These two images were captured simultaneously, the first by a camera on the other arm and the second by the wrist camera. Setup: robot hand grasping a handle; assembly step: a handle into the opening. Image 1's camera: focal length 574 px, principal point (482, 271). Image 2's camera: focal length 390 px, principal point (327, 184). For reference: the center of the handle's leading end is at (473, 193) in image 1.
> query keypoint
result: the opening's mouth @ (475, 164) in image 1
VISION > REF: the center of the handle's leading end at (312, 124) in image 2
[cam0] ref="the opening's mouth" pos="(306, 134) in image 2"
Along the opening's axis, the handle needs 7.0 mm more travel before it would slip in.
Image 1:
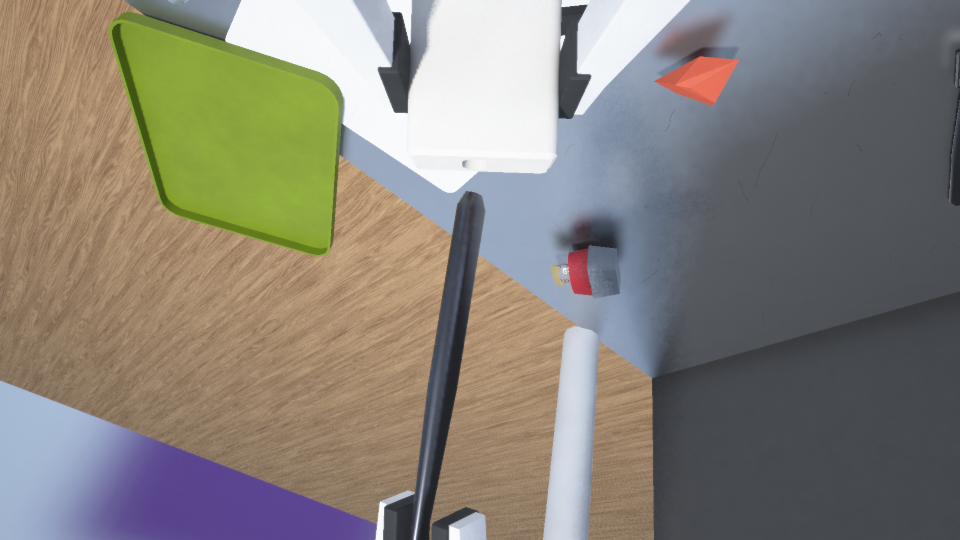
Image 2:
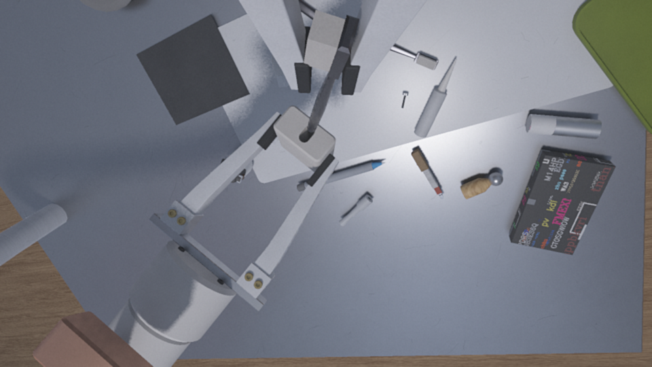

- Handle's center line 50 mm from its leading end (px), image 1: (445, 371)
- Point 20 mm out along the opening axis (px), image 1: (473, 238)
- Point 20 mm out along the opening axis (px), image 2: (305, 125)
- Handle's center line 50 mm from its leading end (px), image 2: (320, 105)
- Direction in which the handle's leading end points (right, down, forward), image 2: [-0.12, 0.05, 0.99]
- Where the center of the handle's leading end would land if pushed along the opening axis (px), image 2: (312, 127)
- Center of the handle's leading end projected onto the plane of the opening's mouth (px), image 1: (474, 168)
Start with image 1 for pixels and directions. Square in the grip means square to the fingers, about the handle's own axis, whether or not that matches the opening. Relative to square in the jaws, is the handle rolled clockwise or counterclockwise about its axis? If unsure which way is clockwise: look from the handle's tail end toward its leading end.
Clockwise
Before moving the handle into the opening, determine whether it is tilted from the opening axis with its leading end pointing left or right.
Right
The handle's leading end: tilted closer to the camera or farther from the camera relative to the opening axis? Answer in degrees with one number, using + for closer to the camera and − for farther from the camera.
0
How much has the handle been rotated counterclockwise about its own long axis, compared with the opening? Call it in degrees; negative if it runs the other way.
24
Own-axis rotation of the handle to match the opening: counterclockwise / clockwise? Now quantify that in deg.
Clockwise, 24°
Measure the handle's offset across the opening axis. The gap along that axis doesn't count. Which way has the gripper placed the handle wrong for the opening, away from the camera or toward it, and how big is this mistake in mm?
Away from the camera, 5.5 mm.
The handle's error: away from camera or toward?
Away from the camera.
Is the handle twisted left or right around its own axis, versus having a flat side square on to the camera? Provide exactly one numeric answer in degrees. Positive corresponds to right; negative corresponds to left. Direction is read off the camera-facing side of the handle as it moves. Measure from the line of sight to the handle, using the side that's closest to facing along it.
-26
